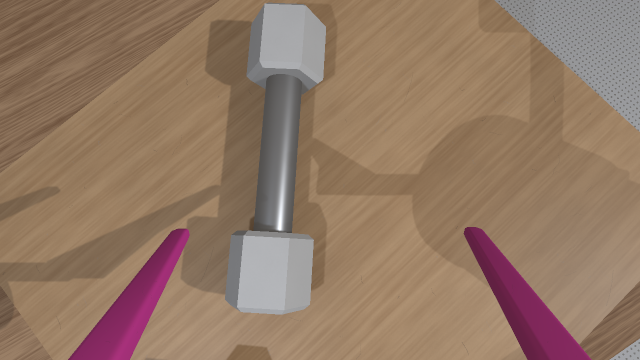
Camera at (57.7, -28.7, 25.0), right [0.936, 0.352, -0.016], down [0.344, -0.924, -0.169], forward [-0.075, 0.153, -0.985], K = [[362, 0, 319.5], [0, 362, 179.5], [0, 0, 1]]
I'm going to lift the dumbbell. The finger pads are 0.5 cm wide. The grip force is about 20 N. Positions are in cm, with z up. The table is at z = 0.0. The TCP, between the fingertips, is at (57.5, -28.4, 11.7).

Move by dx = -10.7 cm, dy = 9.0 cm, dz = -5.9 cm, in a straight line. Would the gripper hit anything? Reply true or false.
false

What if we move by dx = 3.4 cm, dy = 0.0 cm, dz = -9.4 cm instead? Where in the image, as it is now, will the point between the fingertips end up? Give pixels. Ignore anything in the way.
(378, 256)

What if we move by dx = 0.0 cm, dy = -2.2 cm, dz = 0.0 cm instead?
(304, 290)

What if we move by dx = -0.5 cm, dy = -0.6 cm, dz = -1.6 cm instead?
(308, 241)

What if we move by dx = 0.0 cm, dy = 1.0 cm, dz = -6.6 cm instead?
(332, 218)
